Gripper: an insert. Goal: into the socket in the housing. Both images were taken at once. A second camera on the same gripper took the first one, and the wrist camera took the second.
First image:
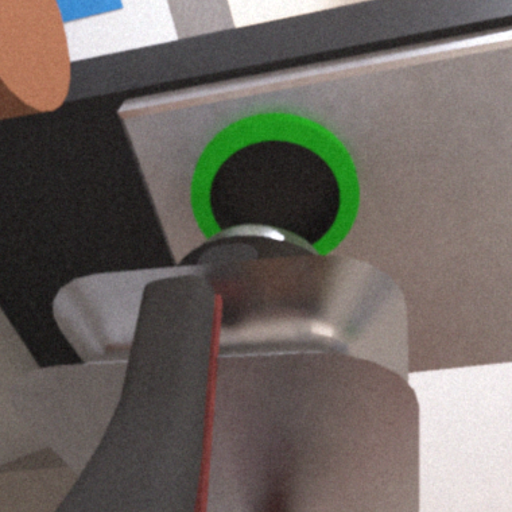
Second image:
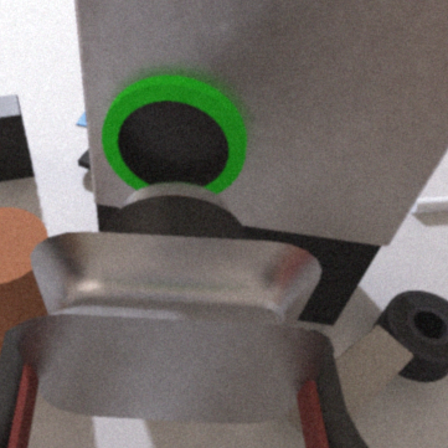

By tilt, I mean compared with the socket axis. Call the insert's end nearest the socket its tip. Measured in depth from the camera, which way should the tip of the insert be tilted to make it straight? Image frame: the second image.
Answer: Away from the camera

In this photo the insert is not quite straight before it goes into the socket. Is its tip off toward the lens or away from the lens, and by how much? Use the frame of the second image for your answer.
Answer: Toward the lens, 4°

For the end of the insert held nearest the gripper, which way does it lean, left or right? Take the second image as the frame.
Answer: right

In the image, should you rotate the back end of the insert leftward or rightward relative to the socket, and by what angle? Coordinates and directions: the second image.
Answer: Leftward, 7°

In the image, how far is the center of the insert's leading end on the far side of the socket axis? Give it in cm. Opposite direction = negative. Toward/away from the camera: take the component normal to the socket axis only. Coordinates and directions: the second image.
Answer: 0.3

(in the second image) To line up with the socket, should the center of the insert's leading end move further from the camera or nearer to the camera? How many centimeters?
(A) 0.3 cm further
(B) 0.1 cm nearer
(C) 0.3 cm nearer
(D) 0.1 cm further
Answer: C

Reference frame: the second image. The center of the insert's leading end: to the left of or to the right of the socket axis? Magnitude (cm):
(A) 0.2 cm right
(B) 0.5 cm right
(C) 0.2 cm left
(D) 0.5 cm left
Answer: B
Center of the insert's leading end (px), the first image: x=259, y=275
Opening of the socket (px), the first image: x=274, y=202
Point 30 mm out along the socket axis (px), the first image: x=271, y=276
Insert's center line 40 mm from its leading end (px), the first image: x=236, y=448
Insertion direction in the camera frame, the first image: [0.03, -0.61, 0.79]
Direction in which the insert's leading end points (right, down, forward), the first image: [0.09, -0.71, 0.70]
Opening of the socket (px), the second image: x=172, y=150
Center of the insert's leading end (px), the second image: x=175, y=219
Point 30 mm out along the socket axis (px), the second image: x=154, y=227
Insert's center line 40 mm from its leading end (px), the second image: x=169, y=366
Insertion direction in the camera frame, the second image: [0.16, -0.76, 0.63]
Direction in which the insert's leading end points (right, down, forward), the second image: [0.04, -0.82, 0.57]
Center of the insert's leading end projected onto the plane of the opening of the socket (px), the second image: x=186, y=162
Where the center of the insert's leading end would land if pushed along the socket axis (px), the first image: x=263, y=219

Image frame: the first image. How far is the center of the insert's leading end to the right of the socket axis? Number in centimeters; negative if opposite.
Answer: -0.3

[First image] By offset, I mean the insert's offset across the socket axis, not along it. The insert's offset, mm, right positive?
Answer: -3 mm

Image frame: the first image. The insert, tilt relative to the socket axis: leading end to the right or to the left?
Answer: Right
